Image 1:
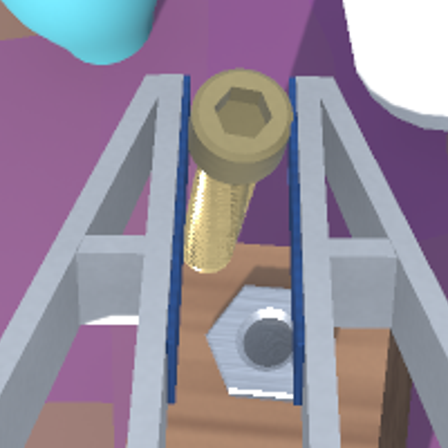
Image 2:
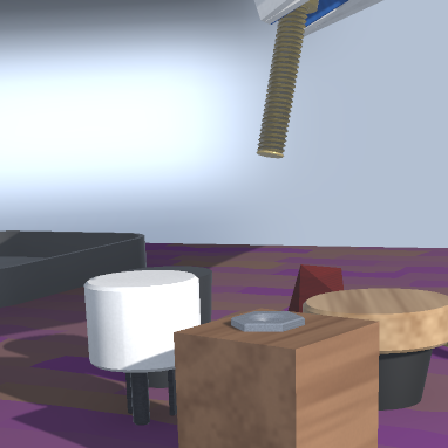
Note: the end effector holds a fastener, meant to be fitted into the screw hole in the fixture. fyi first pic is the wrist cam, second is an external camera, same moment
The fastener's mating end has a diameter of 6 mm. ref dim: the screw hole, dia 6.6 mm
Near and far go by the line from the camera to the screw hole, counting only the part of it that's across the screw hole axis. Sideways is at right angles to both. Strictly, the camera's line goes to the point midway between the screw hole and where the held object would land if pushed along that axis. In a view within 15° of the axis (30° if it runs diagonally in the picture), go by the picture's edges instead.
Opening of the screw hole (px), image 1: (267, 339)
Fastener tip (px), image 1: (206, 248)
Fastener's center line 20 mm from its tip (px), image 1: (225, 179)
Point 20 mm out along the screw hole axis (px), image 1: (244, 279)
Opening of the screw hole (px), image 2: (267, 317)
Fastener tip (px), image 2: (269, 155)
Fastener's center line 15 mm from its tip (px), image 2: (282, 82)
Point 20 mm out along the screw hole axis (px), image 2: (265, 226)
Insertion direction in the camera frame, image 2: [0.05, 0.95, 0.29]
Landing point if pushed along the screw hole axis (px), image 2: (272, 319)
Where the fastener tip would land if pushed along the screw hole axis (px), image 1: (253, 358)
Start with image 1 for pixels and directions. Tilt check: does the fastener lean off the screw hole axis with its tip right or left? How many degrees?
12.6° left
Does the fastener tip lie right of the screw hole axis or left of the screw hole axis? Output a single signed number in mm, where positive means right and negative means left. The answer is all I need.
-3
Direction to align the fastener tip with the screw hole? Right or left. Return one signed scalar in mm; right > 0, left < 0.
3
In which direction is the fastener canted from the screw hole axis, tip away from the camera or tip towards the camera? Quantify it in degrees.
9.2° away
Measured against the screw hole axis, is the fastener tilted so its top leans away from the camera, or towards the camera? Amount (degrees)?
9.2° towards
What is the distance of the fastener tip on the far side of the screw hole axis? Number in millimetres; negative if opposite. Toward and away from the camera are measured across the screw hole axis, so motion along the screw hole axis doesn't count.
-1
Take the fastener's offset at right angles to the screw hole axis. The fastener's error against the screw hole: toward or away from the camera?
Toward
